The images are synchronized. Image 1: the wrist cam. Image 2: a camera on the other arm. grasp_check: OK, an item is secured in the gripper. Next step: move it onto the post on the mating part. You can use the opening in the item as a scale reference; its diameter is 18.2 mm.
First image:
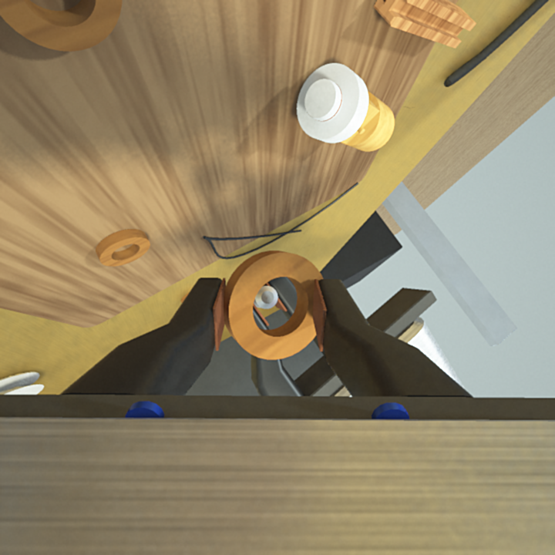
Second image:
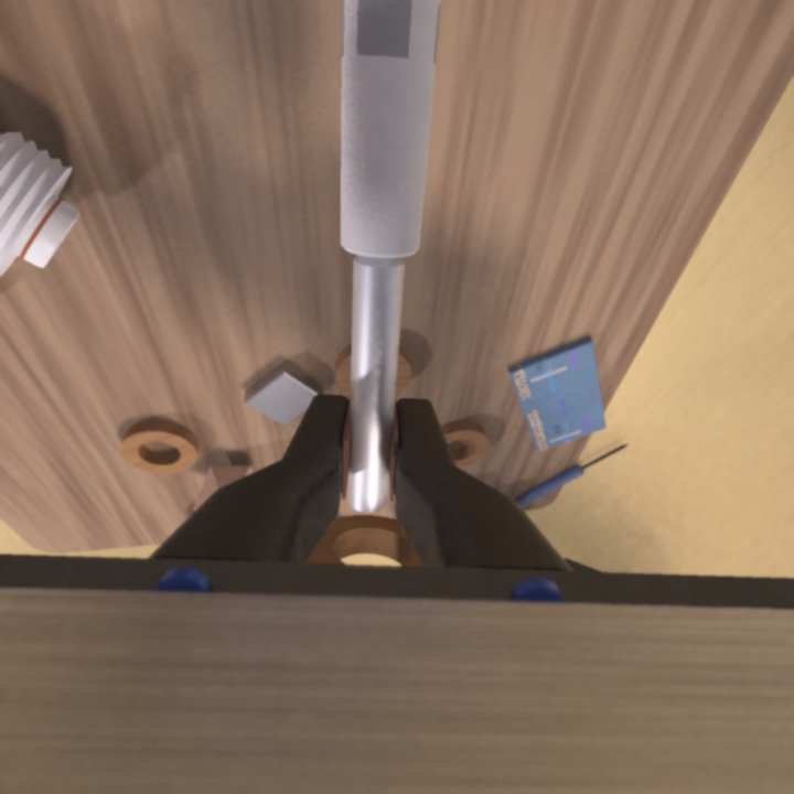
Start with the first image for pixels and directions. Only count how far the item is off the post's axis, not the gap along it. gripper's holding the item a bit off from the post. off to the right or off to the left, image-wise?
to the left
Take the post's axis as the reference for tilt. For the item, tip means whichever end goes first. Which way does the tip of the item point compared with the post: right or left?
Left
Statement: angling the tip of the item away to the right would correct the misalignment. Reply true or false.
true
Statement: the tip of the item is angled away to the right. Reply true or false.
false
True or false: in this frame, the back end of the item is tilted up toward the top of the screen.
False
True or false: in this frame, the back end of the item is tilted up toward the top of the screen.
False
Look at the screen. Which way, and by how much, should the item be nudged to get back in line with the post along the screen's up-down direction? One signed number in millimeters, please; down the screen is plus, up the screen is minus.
-1.3 mm
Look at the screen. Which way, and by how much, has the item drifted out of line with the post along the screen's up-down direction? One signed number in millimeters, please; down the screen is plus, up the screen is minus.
+1.3 mm
